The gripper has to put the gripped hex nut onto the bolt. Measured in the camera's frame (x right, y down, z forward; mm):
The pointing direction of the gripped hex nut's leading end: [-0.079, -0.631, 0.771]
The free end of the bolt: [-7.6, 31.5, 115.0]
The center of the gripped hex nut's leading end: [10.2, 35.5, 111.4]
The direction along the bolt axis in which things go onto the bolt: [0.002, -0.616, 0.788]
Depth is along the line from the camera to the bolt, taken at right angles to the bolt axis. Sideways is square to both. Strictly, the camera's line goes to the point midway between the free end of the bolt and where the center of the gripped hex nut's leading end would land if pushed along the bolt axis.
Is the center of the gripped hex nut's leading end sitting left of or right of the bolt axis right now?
Right
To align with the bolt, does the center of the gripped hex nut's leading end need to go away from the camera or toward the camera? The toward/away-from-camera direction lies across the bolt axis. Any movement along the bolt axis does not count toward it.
Toward
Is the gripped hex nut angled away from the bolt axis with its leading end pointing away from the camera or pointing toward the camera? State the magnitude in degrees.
Toward, 1 degree
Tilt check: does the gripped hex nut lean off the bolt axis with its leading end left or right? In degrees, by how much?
Left, 5 degrees
